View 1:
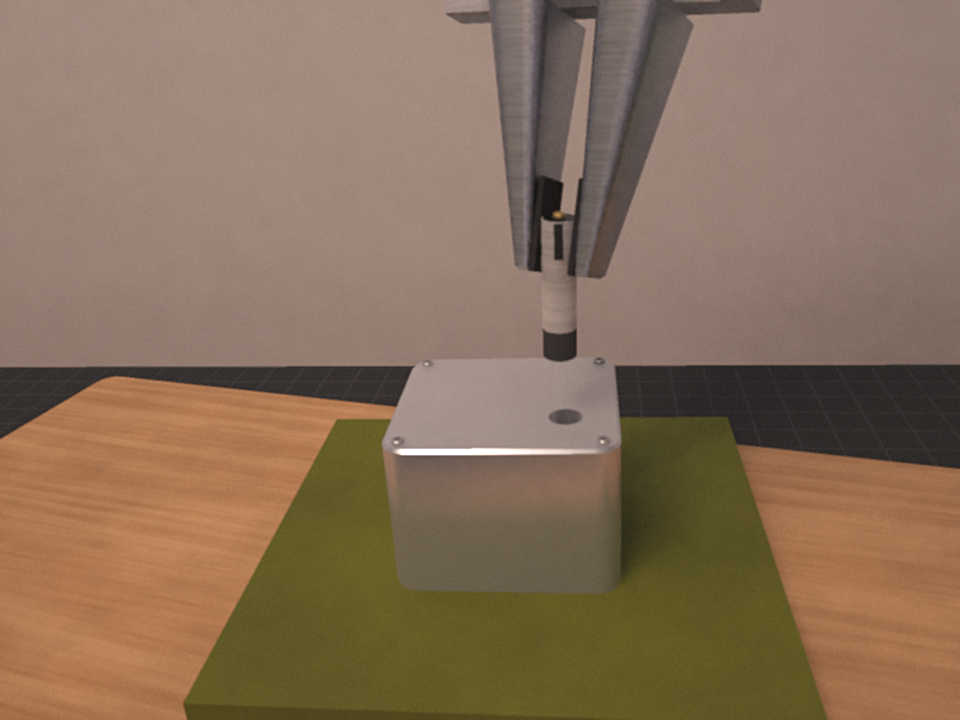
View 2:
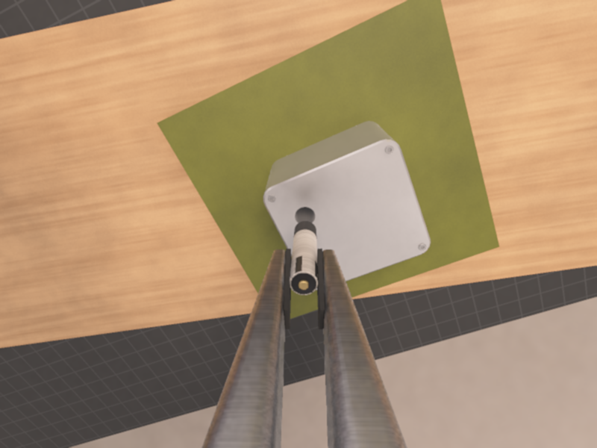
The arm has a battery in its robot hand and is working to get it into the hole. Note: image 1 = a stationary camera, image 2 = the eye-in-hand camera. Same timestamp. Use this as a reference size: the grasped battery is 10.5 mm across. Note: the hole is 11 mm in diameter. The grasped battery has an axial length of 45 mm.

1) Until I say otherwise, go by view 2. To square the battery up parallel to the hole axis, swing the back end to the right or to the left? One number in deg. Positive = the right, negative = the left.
1

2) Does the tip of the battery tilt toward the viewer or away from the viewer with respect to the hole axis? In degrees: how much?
0°

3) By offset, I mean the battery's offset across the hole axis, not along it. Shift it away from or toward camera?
Away

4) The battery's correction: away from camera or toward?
Away from the camera.
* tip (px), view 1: (560, 355)
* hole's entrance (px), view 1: (565, 416)
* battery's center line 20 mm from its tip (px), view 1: (559, 295)
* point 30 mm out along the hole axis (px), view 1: (563, 330)
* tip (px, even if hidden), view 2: (305, 230)
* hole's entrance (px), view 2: (305, 216)
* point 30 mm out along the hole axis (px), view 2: (305, 242)
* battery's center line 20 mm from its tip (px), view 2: (304, 251)
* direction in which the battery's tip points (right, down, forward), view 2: [0.03, -0.43, 0.90]
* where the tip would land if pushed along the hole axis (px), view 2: (305, 211)
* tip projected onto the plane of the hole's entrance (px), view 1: (561, 420)
